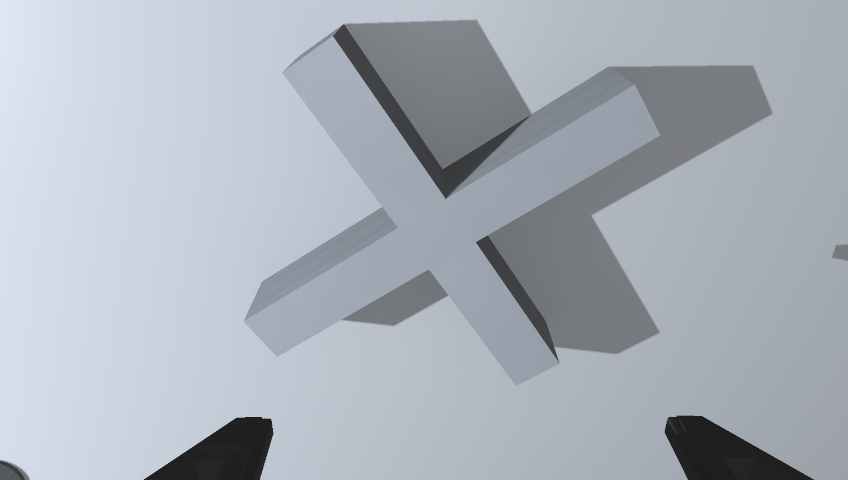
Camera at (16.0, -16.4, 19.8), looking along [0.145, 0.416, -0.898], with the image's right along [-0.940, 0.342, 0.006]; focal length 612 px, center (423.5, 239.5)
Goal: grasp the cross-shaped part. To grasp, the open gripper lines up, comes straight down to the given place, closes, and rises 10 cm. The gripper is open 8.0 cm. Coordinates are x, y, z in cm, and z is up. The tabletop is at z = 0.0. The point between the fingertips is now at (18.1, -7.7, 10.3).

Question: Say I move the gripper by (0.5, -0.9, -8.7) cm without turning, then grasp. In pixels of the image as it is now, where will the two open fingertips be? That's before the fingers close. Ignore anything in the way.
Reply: (305, 218) and (550, 217)

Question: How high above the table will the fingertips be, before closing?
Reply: 1.6 cm

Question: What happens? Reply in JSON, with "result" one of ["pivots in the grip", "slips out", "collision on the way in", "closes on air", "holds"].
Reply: {"result": "holds"}
